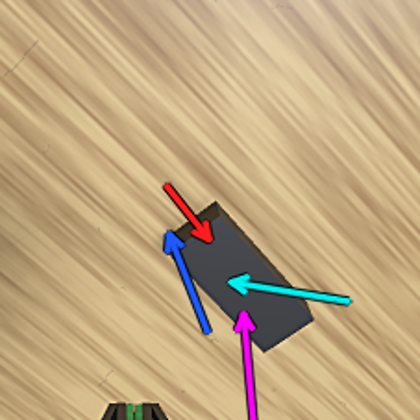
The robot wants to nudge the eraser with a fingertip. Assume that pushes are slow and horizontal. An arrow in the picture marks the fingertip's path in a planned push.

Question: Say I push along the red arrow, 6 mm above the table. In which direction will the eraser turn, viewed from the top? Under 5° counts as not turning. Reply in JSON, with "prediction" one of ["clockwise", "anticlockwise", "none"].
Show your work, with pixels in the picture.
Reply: The push goes from (166, 186) to (209, 239).
In the picture, it goes mostly down.
The center of mass is at (240, 279).
The push's line passes through the center of mass.
Pushing down, through the center of mass, slides it with almost no turn.
Answer: {"prediction": "none"}
